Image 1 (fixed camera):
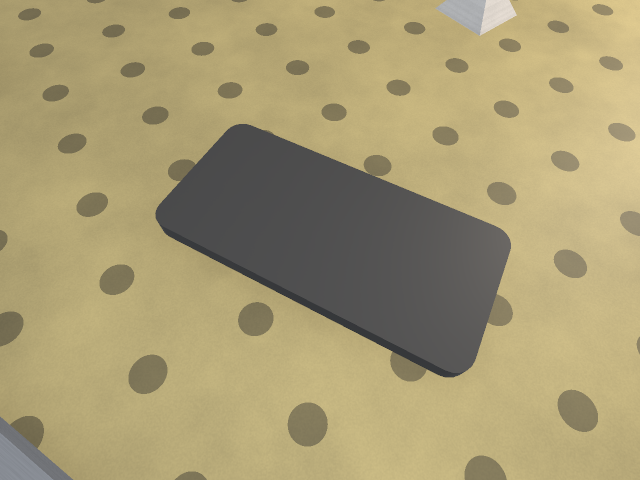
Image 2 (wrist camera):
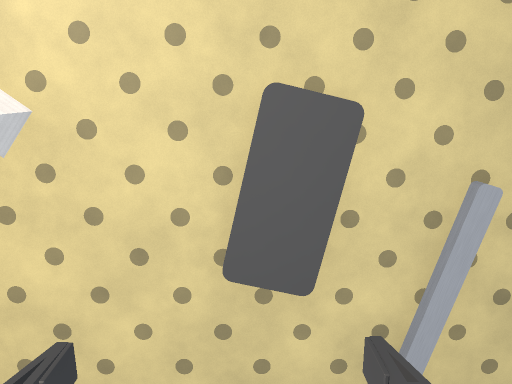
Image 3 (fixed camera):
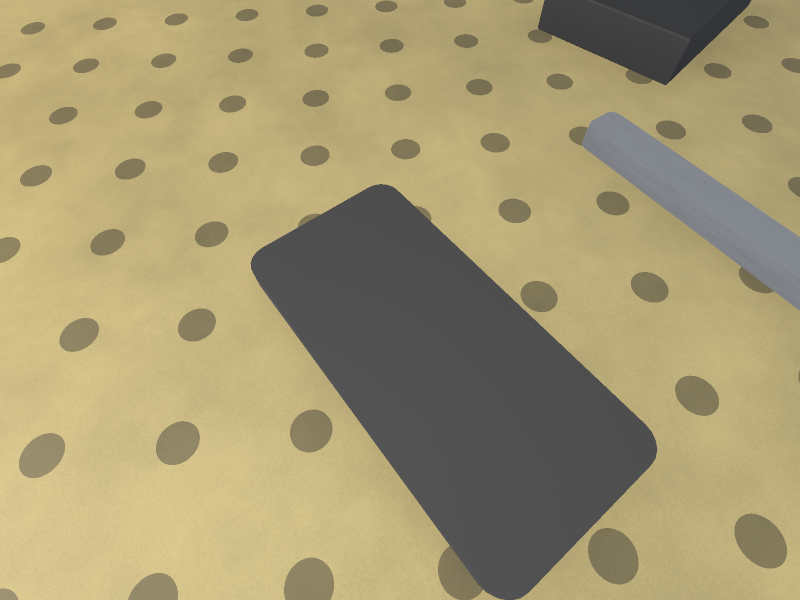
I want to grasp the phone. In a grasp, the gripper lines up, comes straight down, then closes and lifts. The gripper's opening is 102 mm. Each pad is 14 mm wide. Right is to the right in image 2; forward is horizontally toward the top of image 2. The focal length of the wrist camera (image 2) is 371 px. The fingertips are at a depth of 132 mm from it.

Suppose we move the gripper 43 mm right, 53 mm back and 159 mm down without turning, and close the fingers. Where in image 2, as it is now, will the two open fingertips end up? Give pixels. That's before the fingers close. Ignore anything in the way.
[225, 286] and [351, 284]

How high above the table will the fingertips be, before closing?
7 mm

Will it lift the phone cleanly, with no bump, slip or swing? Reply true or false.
false

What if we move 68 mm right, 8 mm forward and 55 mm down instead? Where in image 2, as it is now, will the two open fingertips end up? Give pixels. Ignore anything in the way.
[262, 269] and [464, 267]

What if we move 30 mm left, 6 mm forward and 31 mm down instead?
[35, 300] and [273, 296]

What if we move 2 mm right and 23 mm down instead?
[105, 322] and [350, 318]
